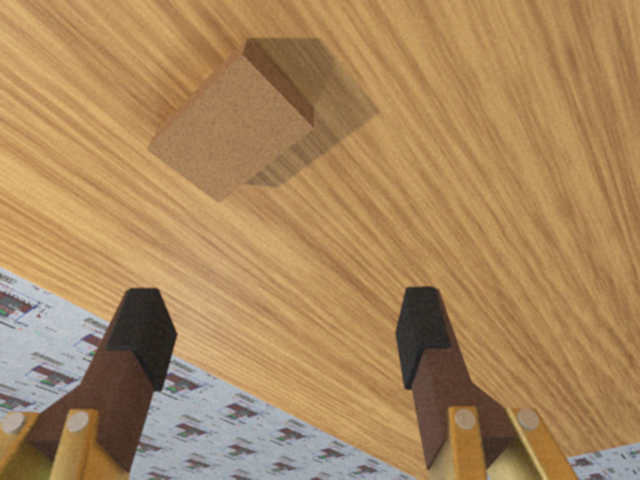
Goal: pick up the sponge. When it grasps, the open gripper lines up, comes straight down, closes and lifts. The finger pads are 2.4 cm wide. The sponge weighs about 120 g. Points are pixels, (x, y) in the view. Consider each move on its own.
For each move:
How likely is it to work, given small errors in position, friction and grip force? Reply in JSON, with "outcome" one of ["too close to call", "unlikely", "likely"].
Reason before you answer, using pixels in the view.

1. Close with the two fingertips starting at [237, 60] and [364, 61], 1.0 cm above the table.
Way in: a finger hits the sponge at [231, 64].
Answer: {"outcome": "unlikely"}

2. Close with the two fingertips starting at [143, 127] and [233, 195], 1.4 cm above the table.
Way in: clear.
The fingers overlap it by 1.1 cm from their tips.
Width at the pads: 6.0 cm
Once gripped, the pads press on it head-on.
Weight: about 120 g
Center of mass: [231, 129], 4.1 cm horizontally from the middle of where it's gripped
The pads can hold that.
Answer: {"outcome": "likely"}

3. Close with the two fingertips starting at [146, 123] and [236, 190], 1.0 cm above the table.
Way in: clear.
The fingers overlap it by 1.6 cm from their tips.
Width at the pads: 6.0 cm
Once gripped, the pads press on it head-on.
Weight: about 120 g
Center of mass: [231, 129], 4.0 cm horizontally from the middle of where it's gripped
The pads can hold that.
Answer: {"outcome": "likely"}

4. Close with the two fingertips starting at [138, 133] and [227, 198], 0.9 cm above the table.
Way in: clear.
The fingers overlap it by 1.7 cm from their tips.
Width at the pads: 5.9 cm
Once gripped, the pads press on it head-on.
Weight: about 120 g
Center of mass: [231, 129], 4.5 cm horizontally from the middle of where it's gripped
The pads can hold that.
Answer: {"outcome": "likely"}

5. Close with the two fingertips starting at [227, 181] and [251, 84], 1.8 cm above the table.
Way in: a finger hits the sponge at [229, 83].
Answer: {"outcome": "unlikely"}
